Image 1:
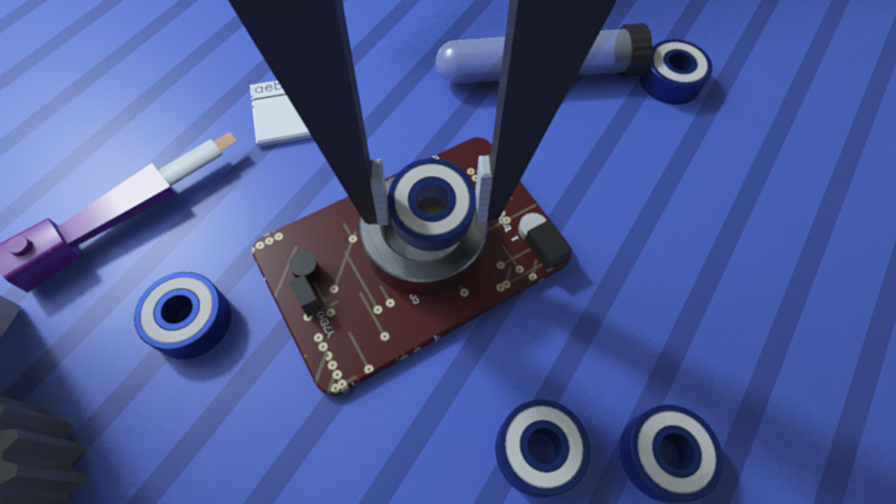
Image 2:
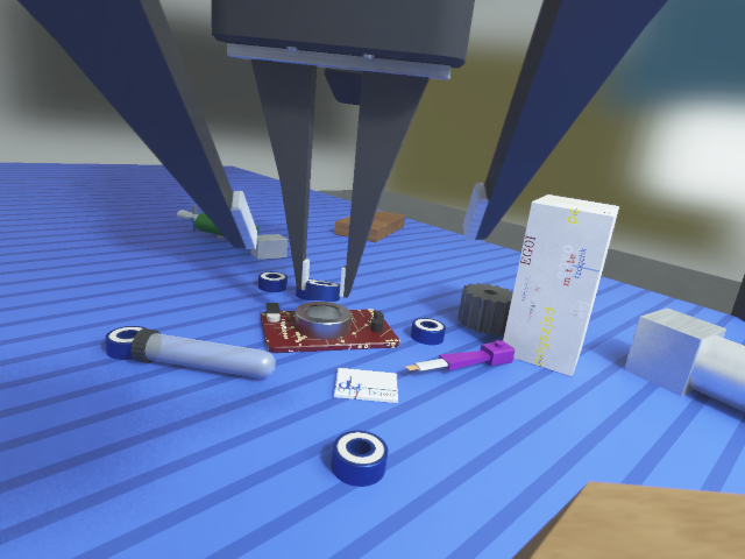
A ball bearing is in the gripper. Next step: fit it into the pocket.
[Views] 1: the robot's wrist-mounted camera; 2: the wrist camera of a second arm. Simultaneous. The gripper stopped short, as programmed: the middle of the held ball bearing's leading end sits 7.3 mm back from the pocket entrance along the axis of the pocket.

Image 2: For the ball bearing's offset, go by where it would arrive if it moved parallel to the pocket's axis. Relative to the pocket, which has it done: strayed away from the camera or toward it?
away
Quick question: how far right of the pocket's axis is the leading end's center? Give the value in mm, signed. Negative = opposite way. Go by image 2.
-1.5
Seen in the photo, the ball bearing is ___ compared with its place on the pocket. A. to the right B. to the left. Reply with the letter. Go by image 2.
B
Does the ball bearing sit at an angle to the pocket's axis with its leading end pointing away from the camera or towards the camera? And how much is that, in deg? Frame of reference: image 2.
Towards, 12 deg
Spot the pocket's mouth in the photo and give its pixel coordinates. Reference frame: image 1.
[423, 222]
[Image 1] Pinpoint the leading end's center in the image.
[431, 211]
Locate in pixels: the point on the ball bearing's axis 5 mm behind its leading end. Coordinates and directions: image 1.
[431, 203]
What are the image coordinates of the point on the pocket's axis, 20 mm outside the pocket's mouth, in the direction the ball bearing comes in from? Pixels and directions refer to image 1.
[421, 175]
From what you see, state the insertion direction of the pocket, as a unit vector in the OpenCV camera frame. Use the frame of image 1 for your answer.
[-0.02, 0.44, 0.90]
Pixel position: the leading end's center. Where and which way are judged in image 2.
[322, 298]
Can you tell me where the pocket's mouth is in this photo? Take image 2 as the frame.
[323, 311]
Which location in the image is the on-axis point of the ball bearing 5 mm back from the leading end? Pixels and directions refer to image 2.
[323, 289]
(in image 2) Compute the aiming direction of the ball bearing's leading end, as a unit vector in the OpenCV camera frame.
[-0.13, 0.99, 0.10]
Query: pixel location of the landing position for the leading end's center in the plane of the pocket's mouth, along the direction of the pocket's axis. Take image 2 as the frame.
[321, 310]
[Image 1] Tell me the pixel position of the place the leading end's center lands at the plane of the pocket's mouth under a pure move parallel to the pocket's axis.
[431, 226]
